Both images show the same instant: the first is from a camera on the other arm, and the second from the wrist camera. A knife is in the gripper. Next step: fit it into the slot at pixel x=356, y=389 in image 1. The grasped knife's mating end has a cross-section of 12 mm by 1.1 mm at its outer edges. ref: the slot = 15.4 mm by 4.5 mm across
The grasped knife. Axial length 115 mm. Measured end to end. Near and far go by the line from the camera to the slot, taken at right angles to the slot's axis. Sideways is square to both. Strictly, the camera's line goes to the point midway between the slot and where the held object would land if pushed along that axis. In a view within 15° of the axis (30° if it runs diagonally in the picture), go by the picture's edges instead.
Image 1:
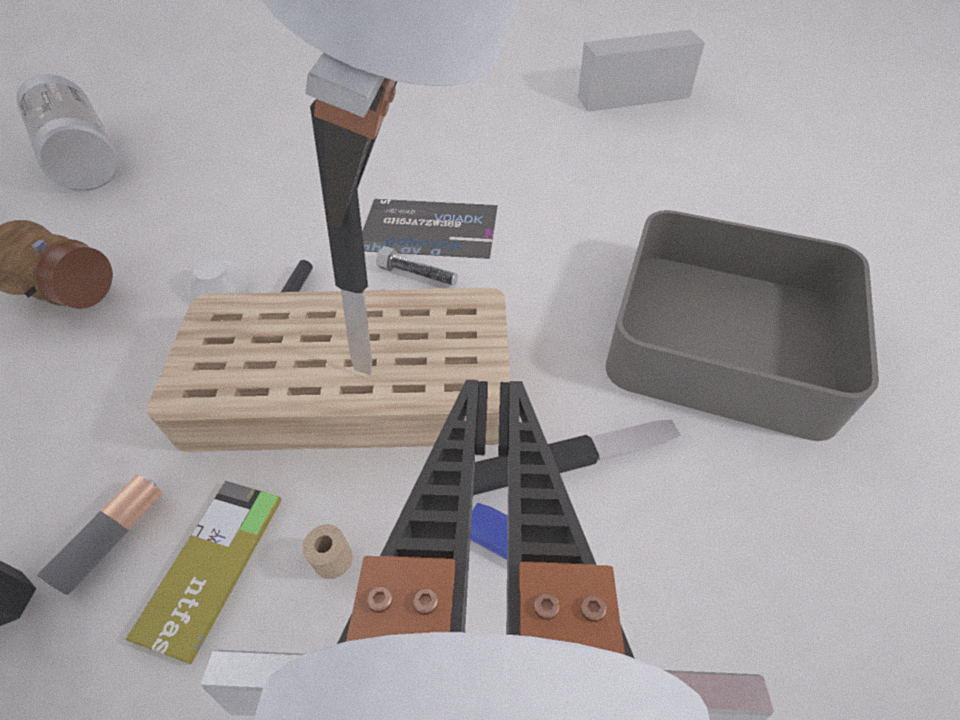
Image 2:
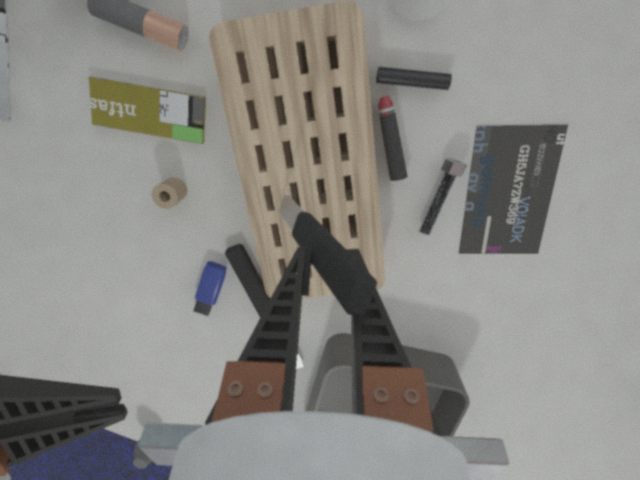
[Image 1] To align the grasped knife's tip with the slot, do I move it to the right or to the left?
left
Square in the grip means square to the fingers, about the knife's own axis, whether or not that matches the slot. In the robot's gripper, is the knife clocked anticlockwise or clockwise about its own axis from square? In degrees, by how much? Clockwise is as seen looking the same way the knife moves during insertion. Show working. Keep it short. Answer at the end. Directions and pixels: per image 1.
Across its tip, its midline runs from [354, 370] to [370, 375]
Square in the fingers, that would run from [353, 371] to [372, 373]
So it's rolled about 20° clockwise
Final answer: clockwise, 20°
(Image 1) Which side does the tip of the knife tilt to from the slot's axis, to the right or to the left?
left
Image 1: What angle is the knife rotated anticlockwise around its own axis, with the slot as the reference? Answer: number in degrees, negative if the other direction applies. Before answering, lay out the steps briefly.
Across its tip, its midline runs from [354, 370] to [370, 375]
Matched to the slot, that would run from [352, 372] to [372, 372]
So it's rolled about 29° clockwise
Final answer: -29
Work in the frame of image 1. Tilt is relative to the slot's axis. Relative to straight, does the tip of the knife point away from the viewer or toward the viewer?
toward
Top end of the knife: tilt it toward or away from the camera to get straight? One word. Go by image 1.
toward
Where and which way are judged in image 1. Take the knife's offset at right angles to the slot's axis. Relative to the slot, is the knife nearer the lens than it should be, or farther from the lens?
Farther
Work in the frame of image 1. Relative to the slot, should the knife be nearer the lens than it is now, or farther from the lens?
Nearer
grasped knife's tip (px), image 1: [362, 372]
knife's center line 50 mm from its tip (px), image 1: [349, 271]
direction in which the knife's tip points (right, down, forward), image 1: [0.00, 0.86, 0.52]
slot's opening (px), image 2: [268, 198]
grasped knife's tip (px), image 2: [282, 202]
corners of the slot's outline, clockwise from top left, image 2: [262, 186], [270, 185], [274, 210], [267, 211]
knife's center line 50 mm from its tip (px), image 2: [305, 230]
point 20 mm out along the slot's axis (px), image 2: [262, 209]
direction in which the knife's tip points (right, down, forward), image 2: [-0.31, -0.34, 0.89]
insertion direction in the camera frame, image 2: [0.04, -0.38, 0.92]
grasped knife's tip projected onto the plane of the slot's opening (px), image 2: [282, 201]
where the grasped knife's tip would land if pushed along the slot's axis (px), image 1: [363, 375]
